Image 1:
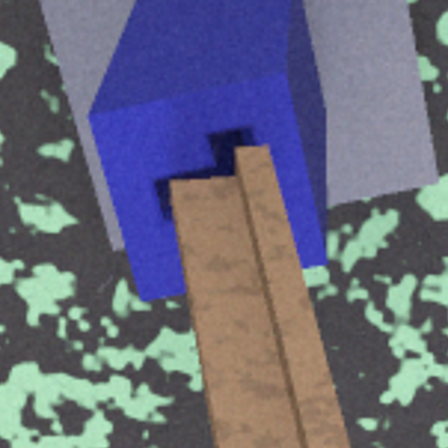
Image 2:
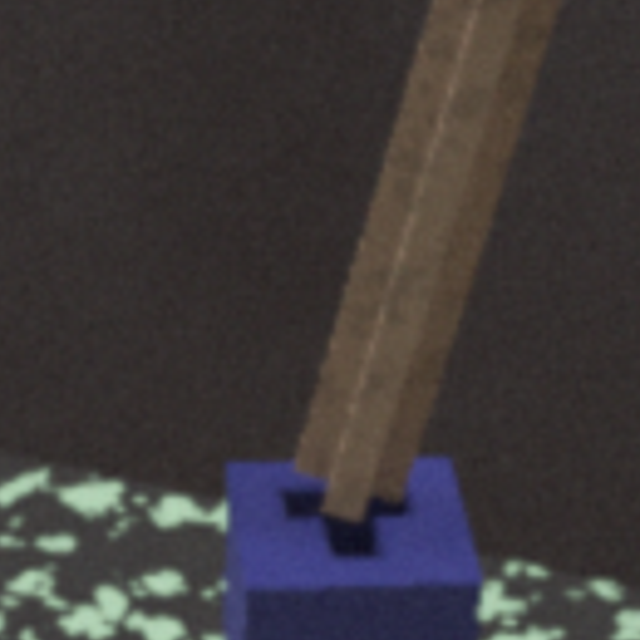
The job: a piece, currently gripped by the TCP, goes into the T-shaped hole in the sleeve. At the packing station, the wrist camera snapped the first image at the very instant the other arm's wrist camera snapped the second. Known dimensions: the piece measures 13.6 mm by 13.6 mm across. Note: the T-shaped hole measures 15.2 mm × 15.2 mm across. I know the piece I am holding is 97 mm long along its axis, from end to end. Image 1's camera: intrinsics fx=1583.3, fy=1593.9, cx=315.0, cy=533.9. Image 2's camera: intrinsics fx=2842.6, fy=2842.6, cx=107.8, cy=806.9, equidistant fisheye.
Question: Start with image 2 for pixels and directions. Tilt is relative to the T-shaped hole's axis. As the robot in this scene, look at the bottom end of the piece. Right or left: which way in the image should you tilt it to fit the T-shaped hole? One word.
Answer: right

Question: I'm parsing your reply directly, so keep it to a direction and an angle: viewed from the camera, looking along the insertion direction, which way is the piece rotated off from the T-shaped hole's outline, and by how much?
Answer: clockwise 12°

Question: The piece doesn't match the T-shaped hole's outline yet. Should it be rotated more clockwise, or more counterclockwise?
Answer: It should be rotated more counterclockwise.

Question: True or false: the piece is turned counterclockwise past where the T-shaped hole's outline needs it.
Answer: False

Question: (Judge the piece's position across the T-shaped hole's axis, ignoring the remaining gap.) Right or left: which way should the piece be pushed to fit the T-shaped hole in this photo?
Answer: It should be pushed to the right.

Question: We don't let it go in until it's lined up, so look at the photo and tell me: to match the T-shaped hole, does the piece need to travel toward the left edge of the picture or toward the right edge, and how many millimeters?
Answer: Toward the right edge, 0.8 mm

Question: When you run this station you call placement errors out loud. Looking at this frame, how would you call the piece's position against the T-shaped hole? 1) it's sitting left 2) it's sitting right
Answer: 1

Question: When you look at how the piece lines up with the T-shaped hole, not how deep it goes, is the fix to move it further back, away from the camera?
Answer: No

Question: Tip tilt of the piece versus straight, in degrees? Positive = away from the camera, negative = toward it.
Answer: -9°

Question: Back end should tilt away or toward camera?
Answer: toward
